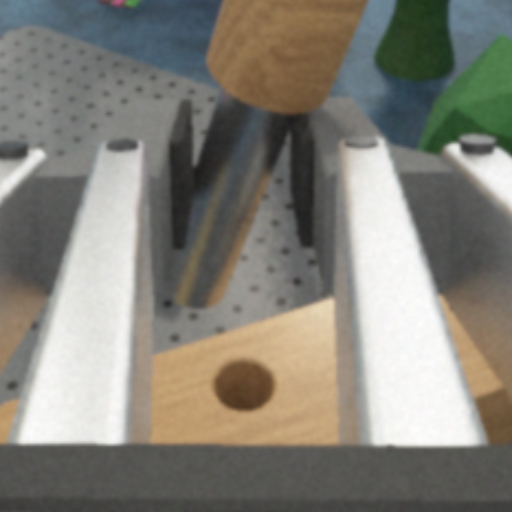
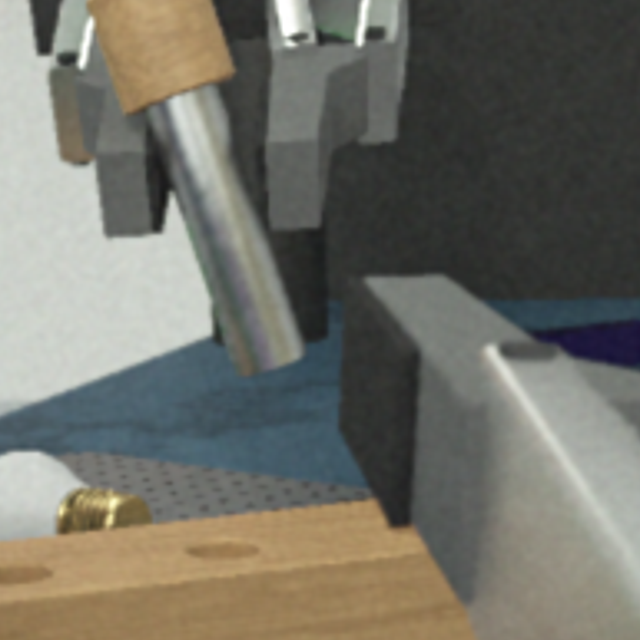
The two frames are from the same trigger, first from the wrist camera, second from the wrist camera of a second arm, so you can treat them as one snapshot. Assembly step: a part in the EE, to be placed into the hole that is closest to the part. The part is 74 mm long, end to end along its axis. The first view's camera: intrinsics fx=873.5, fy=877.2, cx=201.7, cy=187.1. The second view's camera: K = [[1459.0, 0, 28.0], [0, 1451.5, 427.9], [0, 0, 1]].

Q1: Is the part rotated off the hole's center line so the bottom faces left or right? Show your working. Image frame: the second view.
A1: Bottom at (271, 363)
50 mm back along its center line: (184, 108)
If it were straight, that would be at (262, 91)
The difference has a component of 78.4 px left
At about 5.56 px/mm, that's 78.4 / 5.56 = 14.1 mm
Its top leans asin(14.1 / 50) = 16° that way, so its bottom points right
So: Right
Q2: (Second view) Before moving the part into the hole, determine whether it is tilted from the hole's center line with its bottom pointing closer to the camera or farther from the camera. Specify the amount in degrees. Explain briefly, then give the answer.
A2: If it were straight, the part would be seen about 81° from end-on
It's seen about 82° from end-on
Its top leans 82 - 81 = 1° farther from the camera, so its bottom points closer to the camera
So: 1° closer
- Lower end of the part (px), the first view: (192, 283)
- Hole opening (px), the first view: (243, 384)
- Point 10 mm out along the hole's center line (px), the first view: (243, 357)
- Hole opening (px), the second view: (224, 548)
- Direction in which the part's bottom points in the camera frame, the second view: [0.34, 0.93, 0.13]
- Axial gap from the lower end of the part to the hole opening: 35.7 mm
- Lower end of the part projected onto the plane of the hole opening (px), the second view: (278, 546)
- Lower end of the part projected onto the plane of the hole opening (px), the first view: (199, 388)
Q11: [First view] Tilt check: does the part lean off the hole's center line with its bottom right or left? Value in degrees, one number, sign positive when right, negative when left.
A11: -16
